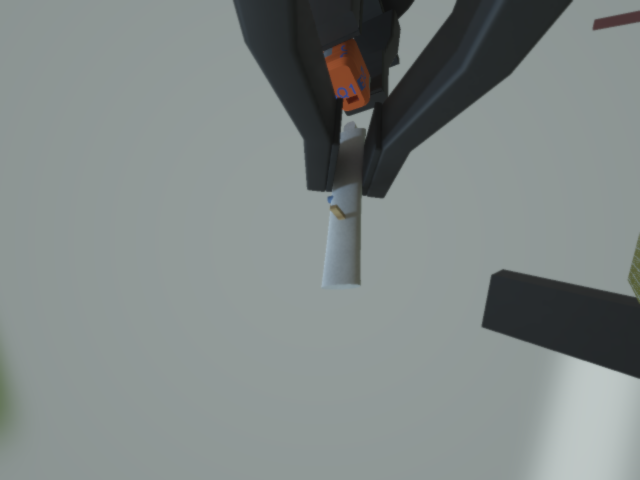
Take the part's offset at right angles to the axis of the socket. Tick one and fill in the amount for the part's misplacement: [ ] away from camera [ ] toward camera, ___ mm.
Away from camera, 3.8 mm
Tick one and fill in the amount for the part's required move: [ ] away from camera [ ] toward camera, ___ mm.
Toward camera, 3.8 mm
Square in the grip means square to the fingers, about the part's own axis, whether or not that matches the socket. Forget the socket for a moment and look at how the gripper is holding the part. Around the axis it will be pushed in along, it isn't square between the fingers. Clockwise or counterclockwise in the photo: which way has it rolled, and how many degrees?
counterclockwise, 31 degrees
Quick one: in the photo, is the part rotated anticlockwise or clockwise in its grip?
It's rotated anticlockwise in its grip.
